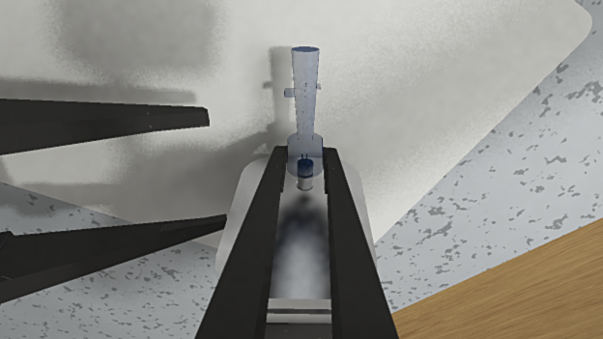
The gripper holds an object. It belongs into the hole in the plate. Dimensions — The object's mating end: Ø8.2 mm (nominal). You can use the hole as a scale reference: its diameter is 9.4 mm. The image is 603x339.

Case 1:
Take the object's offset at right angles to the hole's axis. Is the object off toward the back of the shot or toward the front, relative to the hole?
Toward the front
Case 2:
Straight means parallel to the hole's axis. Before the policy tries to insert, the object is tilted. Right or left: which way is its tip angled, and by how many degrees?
Right, 2 degrees
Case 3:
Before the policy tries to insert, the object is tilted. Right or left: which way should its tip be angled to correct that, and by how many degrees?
Left, 2 degrees
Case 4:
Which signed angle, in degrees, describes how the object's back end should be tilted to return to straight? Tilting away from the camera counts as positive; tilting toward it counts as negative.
-6°
